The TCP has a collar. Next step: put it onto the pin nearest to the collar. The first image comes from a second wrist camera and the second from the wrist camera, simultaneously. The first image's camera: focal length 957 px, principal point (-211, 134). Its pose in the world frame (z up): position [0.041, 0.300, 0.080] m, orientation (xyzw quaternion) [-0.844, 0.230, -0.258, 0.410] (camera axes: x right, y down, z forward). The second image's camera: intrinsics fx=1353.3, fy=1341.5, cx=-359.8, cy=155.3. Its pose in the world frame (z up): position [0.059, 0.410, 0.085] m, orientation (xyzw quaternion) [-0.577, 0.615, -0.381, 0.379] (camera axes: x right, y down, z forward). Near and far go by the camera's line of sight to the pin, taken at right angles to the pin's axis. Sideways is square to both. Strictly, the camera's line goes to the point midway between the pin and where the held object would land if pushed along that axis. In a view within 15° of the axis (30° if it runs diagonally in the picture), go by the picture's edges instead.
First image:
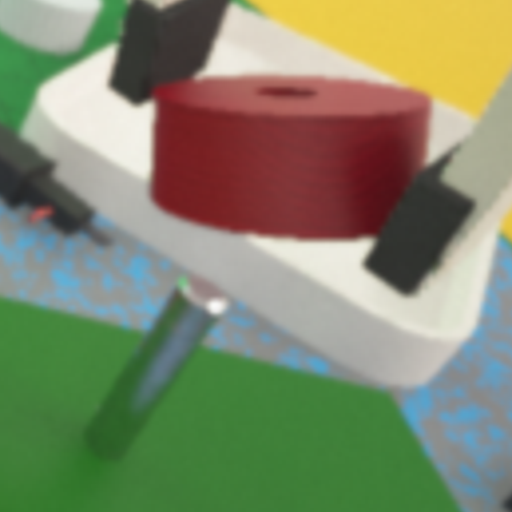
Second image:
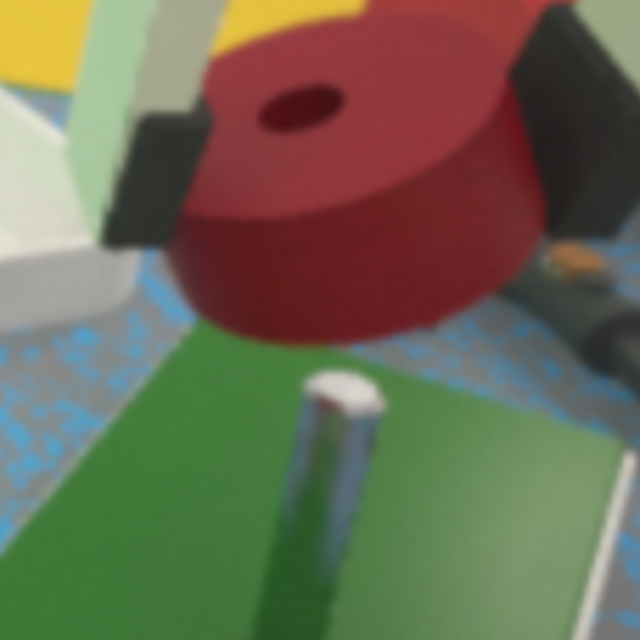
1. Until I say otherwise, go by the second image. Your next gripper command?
Swing the collar's upper end 22.7° to the right and 14.8° away from the viewer, pivoting on its bottom. Shift the collar 3.1 mm to the right and 5.4 mm toward the viewer. Then guide it straight on.
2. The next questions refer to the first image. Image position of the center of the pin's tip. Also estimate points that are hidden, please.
(205, 288)
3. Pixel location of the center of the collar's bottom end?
(277, 204)
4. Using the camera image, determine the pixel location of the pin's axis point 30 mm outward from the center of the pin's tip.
(313, 125)
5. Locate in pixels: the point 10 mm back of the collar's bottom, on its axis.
(282, 137)
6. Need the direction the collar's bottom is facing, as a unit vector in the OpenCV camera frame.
[0.04, 0.98, 0.20]
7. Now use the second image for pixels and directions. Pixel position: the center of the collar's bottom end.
(347, 235)
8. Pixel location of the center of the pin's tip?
(346, 387)
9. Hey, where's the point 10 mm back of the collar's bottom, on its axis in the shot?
(319, 160)
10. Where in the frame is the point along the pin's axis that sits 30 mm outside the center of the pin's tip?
(407, 127)
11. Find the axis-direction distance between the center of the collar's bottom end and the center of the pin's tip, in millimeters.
14.9 mm
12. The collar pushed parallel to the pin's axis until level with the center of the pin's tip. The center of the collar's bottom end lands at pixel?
(320, 355)
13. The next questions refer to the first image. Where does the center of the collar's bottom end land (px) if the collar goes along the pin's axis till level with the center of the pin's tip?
(227, 279)
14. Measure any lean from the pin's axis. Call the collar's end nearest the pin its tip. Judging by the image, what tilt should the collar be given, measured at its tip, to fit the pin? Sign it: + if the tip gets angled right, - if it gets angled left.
-25.9°
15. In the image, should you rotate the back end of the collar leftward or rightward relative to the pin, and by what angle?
Rightward, 25.9°
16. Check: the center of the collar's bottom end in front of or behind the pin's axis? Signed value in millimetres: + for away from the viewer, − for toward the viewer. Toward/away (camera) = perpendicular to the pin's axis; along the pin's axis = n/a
5.9
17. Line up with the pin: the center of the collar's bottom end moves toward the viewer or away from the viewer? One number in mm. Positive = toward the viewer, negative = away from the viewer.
5.9
